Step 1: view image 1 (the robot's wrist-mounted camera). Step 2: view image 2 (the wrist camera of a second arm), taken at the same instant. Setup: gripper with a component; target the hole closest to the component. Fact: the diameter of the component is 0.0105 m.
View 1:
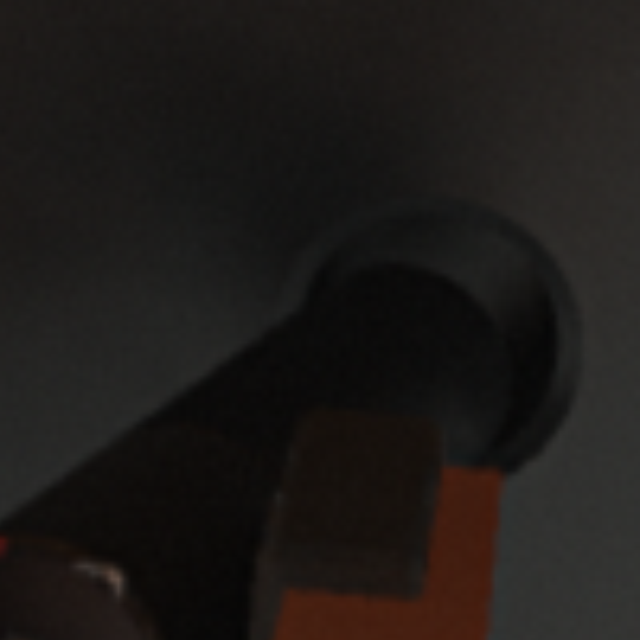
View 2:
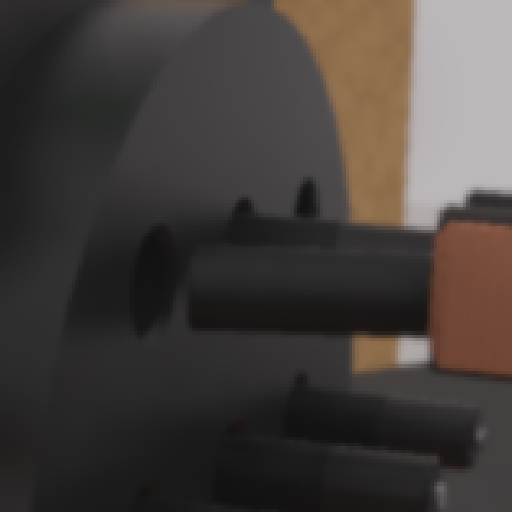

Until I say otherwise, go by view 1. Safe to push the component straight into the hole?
No. Tilt the component's back end 15° right, pivoting on its tip. Shift the component 0.9 mm right. Then guide it straight in.
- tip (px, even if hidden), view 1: x=404, y=371
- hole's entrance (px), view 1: x=426, y=348
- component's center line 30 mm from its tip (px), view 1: x=173, y=563
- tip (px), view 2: x=191, y=287
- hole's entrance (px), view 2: x=154, y=284
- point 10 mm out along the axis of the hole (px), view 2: x=232, y=292
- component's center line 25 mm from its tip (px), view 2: x=395, y=294
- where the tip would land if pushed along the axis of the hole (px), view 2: x=157, y=283
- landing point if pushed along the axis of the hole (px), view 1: x=407, y=346

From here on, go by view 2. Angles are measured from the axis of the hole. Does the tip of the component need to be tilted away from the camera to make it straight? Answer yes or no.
yes

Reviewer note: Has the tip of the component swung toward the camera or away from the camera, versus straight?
The tip has swung 15° toward the camera.
